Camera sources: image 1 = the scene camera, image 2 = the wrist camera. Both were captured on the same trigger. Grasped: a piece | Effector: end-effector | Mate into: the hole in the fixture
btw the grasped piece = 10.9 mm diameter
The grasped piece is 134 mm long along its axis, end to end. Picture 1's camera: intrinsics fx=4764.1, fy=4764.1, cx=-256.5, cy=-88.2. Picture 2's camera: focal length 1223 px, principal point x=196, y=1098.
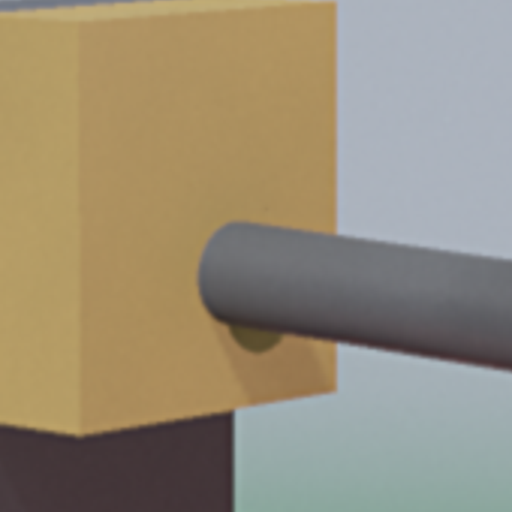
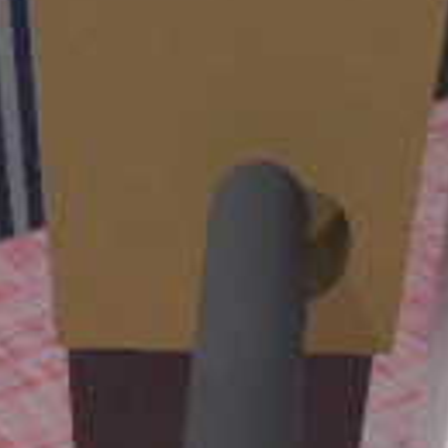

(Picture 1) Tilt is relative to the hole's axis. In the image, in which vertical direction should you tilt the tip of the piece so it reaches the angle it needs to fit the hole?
Down
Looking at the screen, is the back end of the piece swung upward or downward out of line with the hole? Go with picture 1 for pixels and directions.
downward
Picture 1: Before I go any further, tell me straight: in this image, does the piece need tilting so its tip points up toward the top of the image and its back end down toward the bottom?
No
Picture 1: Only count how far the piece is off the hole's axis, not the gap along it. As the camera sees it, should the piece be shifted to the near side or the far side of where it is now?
the far side
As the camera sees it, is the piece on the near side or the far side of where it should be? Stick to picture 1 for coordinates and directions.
the near side
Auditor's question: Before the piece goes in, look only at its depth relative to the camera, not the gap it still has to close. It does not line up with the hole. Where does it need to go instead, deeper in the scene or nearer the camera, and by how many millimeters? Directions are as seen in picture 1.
Deeper in the scene, 5.0 mm
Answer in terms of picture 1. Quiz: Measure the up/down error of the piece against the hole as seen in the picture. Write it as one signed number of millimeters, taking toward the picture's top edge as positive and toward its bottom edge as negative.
+2.2 mm
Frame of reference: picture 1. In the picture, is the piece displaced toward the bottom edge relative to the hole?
No
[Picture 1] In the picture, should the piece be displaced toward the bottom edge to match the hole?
Yes
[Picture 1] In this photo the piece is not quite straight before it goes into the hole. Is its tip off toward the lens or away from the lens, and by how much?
Away from the lens, 3.3°
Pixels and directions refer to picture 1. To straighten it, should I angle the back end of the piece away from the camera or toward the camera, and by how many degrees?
Away from the camera, 3.3 degrees
